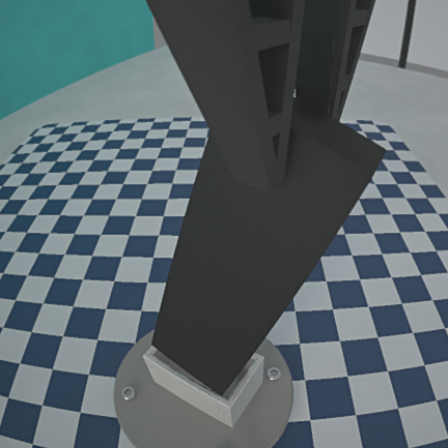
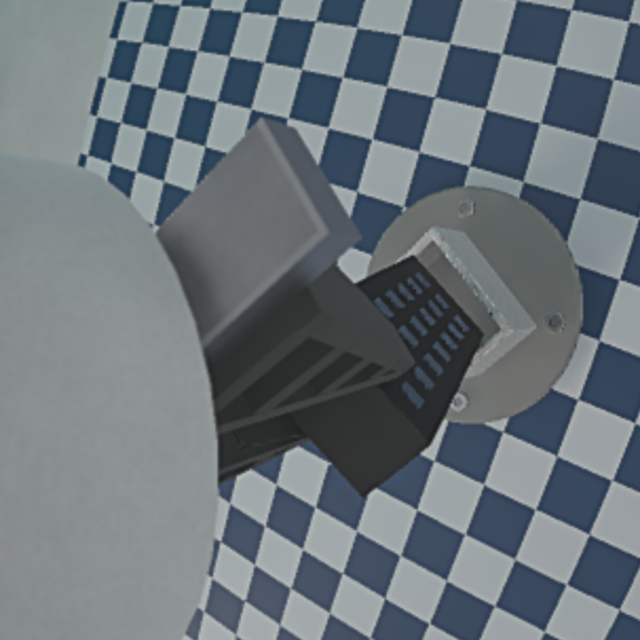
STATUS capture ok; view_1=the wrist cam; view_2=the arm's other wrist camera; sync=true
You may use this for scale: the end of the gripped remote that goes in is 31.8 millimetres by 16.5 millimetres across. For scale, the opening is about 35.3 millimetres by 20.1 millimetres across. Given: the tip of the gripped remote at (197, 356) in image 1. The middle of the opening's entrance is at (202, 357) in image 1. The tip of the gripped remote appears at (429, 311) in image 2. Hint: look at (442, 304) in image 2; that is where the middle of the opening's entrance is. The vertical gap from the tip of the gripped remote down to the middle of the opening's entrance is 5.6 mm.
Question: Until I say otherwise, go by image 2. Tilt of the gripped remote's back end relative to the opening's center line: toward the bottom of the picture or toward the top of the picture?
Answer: down
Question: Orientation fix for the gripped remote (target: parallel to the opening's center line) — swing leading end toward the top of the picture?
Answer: no
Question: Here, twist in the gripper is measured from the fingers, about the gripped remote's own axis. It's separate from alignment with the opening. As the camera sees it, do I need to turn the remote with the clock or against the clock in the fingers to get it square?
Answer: with
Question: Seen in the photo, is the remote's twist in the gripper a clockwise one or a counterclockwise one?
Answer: It's a counterclockwise twist.
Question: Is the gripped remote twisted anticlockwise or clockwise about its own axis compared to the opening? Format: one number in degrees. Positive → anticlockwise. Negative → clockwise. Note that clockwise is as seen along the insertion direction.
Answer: 0
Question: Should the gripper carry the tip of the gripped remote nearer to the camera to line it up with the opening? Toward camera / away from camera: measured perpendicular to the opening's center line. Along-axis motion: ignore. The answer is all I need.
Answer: yes
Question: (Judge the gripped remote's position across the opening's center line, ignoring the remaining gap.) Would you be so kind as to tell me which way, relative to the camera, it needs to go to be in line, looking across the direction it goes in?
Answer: Toward the camera
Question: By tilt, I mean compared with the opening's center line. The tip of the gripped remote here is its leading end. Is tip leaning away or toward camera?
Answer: away
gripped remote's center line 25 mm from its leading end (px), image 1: (213, 323)
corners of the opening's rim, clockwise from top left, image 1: (181, 320), (254, 358), (227, 398), (151, 354)
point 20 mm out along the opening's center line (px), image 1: (196, 329)
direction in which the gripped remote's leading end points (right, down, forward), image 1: [-0.35, 0.75, 0.56]
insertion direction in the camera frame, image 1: [-0.04, 0.81, 0.58]
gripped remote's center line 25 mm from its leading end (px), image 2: (413, 327)
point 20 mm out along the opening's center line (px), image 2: (412, 305)
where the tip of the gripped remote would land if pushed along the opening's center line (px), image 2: (436, 311)
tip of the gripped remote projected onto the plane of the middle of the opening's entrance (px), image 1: (199, 363)
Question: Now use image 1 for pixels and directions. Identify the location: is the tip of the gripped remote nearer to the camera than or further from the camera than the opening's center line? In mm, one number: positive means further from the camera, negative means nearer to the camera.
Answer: -2
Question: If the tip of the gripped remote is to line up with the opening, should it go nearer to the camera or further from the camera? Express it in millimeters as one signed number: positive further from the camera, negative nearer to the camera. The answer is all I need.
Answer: +2
